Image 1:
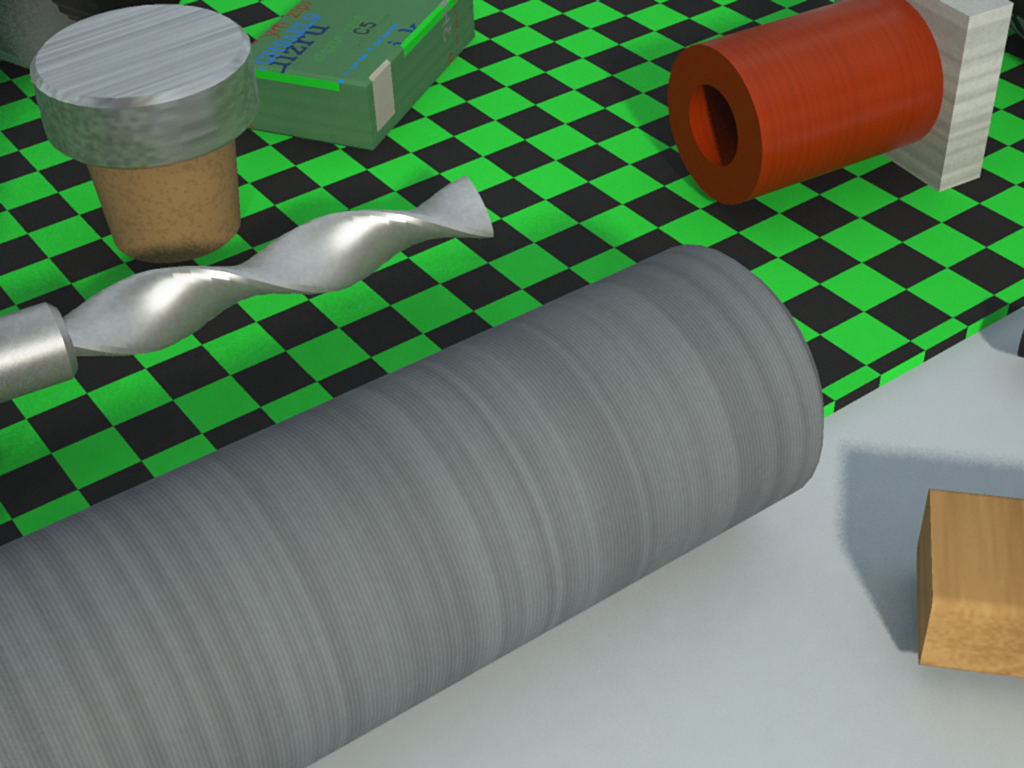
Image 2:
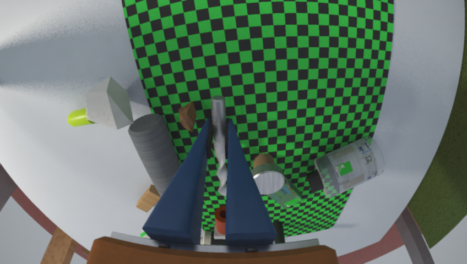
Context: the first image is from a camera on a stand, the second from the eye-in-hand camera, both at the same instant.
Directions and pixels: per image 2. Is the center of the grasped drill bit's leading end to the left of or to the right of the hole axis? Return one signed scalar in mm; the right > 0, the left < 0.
-1

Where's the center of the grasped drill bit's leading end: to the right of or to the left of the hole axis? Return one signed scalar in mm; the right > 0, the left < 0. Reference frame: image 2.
-1

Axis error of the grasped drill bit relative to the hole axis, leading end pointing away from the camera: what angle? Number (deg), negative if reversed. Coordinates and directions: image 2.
0

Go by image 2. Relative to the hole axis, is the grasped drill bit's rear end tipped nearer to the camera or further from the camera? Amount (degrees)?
0°

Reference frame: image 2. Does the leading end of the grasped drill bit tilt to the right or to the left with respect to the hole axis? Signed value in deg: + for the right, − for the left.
0

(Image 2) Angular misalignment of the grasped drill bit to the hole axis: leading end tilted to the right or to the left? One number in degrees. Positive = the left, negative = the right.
0
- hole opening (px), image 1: (713, 125)
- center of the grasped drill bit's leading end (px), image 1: (477, 206)
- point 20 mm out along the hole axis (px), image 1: (596, 163)
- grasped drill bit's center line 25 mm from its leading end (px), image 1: (308, 260)
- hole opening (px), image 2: (224, 213)
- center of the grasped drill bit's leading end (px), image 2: (223, 193)
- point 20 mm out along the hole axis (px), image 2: (224, 204)
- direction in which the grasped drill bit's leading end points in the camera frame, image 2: [0.01, 0.83, 0.56]
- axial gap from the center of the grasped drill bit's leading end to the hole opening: 39 mm
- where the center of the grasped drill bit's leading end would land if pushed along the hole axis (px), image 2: (224, 213)
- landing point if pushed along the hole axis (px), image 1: (715, 129)
